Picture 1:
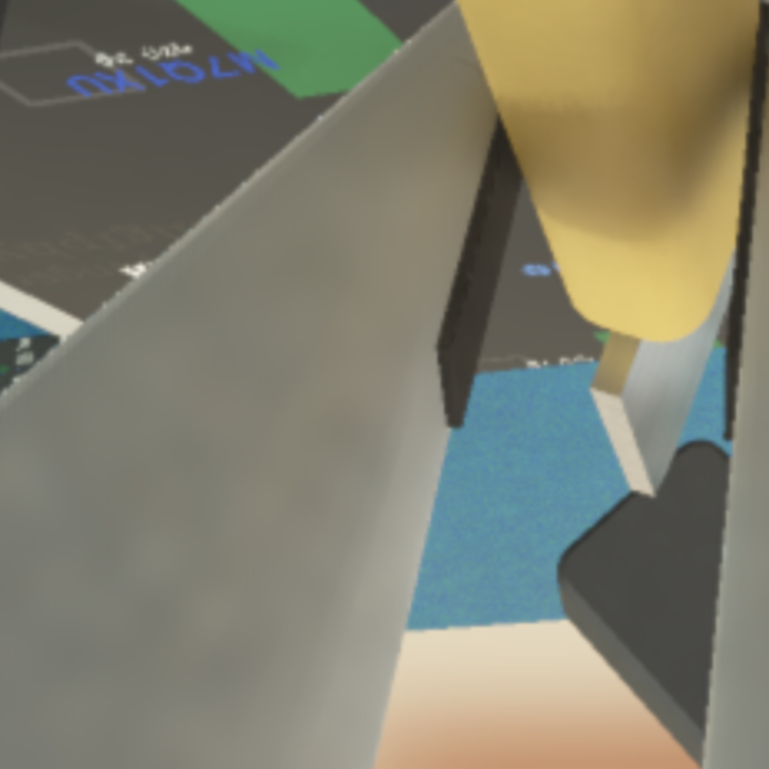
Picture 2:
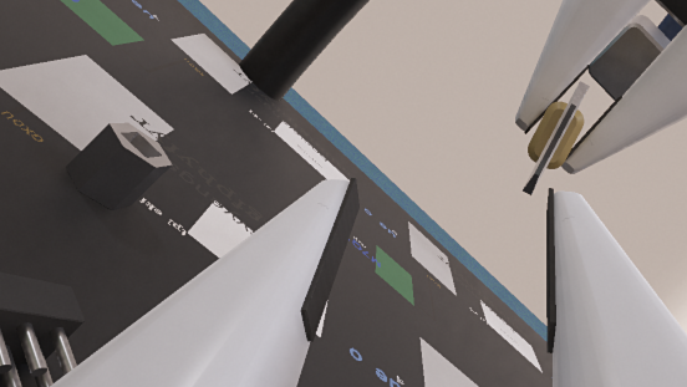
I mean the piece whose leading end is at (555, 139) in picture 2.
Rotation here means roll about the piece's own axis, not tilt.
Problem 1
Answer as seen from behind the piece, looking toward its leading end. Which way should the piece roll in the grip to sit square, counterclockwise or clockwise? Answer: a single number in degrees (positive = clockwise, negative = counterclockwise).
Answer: -15

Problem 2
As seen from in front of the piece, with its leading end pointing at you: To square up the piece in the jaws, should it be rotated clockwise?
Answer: Yes

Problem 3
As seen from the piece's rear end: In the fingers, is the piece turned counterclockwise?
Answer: No

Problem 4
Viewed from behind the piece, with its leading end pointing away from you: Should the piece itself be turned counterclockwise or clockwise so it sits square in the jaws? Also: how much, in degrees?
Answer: Counterclockwise, 15 degrees
